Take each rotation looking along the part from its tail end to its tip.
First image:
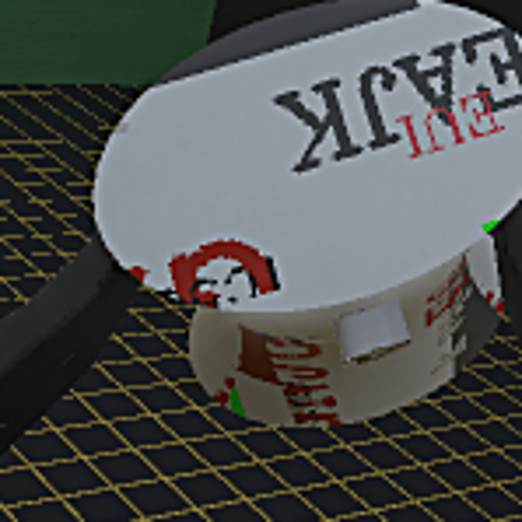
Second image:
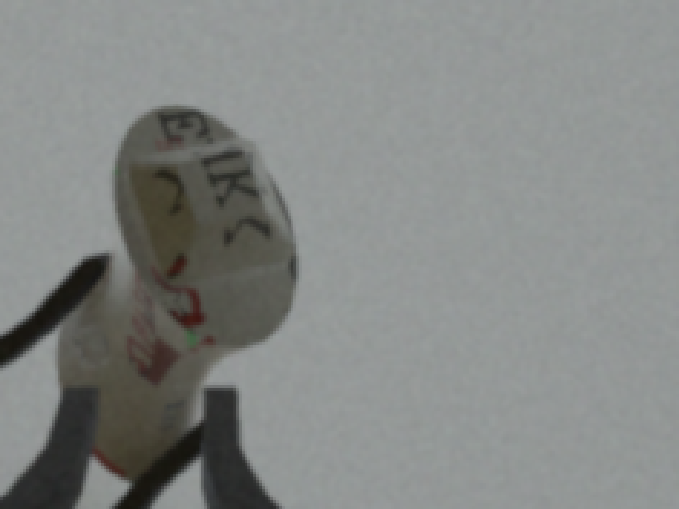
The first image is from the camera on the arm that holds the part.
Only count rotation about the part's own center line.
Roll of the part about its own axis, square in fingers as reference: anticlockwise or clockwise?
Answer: anticlockwise
